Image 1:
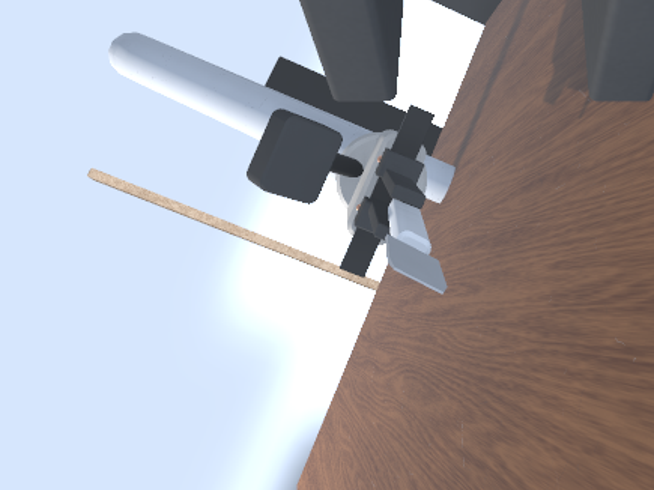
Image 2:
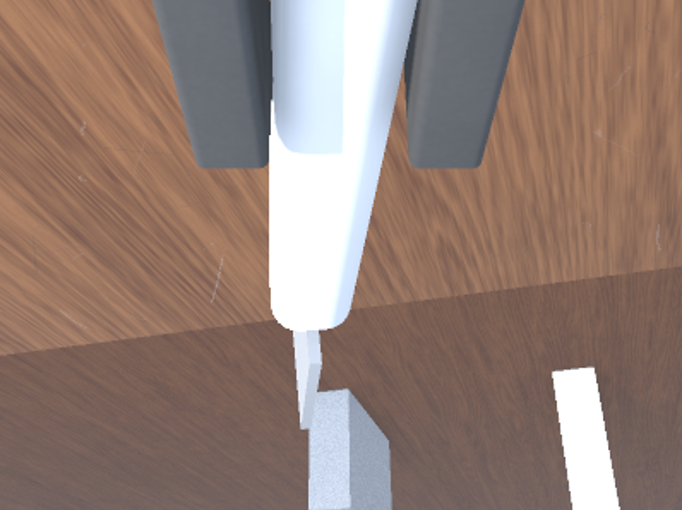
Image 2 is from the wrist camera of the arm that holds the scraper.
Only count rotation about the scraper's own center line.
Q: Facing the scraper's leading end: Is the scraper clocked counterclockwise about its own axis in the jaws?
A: No

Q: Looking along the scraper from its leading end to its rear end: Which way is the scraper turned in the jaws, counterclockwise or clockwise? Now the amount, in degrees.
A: 6° clockwise

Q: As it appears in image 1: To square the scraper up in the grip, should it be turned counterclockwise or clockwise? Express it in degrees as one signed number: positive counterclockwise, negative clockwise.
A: 6

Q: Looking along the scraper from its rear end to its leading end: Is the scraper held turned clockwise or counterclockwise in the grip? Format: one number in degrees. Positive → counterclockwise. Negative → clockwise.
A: 6
